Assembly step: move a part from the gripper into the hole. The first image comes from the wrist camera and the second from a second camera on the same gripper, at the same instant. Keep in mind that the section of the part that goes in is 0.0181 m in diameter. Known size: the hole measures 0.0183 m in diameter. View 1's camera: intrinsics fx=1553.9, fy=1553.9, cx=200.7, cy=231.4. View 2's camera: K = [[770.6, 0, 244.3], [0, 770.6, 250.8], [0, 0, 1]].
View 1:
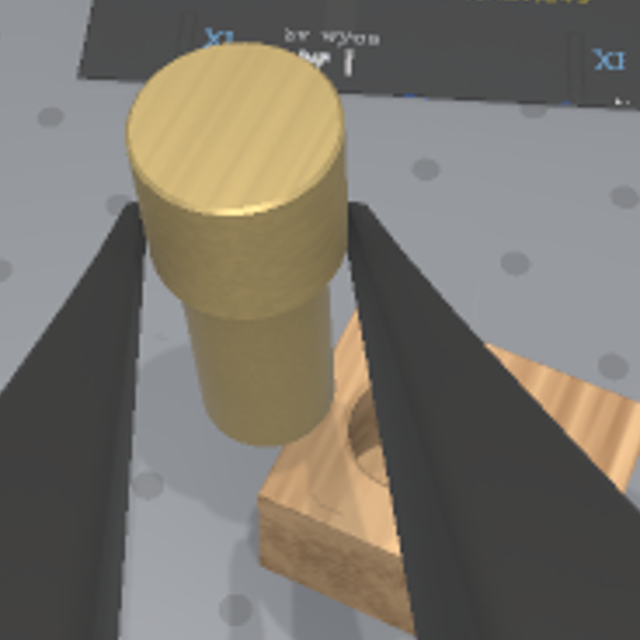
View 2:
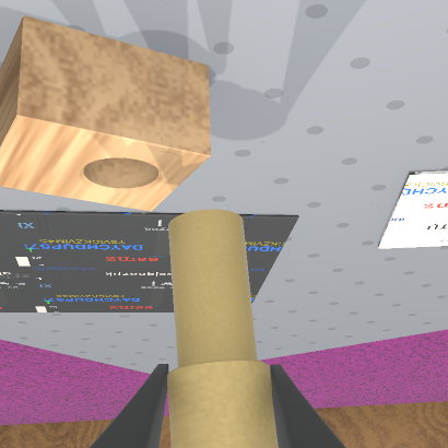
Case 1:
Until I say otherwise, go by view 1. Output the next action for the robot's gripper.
Swing the part's tail end 3.2 deg right, pivoting on its tip. Shift the part 0.020 m right and 0.003 m away from the camera. Then guide it straight in.
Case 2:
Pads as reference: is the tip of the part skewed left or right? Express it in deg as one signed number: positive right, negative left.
5.6
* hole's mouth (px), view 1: (413, 428)
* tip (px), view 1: (267, 386)
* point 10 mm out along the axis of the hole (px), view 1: (418, 394)
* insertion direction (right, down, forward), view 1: [0.04, 0.58, 0.82]
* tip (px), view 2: (205, 224)
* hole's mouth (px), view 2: (121, 176)
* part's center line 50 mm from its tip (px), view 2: (223, 435)
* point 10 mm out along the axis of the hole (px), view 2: (120, 213)
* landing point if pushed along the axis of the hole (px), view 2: (204, 173)
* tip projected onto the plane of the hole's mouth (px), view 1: (268, 433)
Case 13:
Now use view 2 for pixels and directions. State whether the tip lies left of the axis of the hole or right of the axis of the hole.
right
